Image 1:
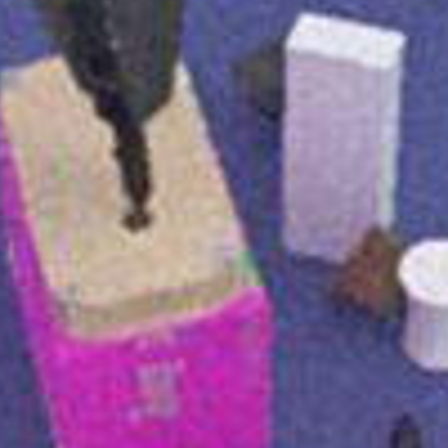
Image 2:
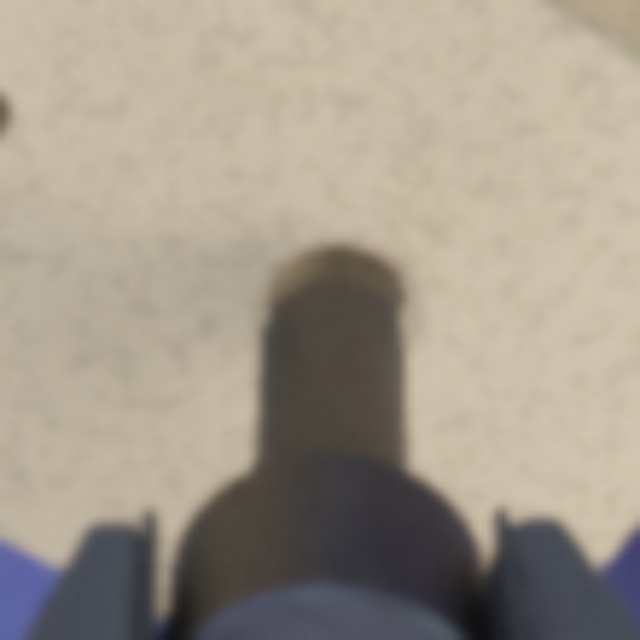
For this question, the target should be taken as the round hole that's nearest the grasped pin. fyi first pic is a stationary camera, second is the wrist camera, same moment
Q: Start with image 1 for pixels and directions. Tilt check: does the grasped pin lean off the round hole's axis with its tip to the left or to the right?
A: left

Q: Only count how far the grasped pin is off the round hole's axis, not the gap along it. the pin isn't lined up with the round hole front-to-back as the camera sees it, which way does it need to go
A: forward, toward the camera

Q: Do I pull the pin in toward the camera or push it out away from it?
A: Pull it in toward the camera, 2 mm.

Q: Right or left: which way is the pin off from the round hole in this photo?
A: It's off to the right.

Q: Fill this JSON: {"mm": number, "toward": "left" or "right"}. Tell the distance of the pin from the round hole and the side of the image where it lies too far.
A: {"mm": 2, "toward": "right"}

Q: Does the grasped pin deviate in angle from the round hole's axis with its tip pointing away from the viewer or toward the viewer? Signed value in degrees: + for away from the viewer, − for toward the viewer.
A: -5

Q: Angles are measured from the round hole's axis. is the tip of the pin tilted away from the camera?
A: no

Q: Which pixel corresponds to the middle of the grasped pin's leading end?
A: (140, 203)

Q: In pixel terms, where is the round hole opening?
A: (137, 217)

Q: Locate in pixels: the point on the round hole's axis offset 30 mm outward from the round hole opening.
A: (119, 140)

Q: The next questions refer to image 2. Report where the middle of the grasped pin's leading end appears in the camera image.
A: (333, 304)

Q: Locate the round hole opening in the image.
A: (337, 312)

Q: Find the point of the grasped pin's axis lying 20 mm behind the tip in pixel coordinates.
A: (330, 459)

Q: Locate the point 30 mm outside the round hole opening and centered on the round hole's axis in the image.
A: (358, 589)

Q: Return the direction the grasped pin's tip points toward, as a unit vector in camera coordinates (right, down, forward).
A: [0.04, -0.43, 0.90]

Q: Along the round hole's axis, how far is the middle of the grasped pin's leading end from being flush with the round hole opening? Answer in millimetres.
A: 3 mm

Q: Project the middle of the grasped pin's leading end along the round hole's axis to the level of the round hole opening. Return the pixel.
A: (331, 278)

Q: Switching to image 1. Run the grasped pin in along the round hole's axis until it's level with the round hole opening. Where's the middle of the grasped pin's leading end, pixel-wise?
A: (142, 211)

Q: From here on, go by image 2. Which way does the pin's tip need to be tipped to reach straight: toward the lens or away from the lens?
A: Toward the lens, by 5°.
